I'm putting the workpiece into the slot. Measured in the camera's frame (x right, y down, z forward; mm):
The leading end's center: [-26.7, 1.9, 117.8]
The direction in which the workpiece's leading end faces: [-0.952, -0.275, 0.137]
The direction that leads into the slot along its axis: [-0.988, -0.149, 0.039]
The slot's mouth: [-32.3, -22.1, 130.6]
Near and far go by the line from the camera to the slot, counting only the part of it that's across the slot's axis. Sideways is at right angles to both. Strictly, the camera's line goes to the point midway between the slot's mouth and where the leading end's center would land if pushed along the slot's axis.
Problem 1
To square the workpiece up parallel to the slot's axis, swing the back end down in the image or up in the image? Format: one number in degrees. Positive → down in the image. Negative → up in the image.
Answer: -7.2

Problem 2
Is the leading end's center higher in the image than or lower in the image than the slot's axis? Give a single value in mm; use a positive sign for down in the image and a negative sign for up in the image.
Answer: 22.3

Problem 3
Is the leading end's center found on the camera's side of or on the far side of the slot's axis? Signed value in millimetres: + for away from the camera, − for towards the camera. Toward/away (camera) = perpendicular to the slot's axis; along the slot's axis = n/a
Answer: -13.5

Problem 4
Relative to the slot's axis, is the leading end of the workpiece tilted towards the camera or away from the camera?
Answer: away
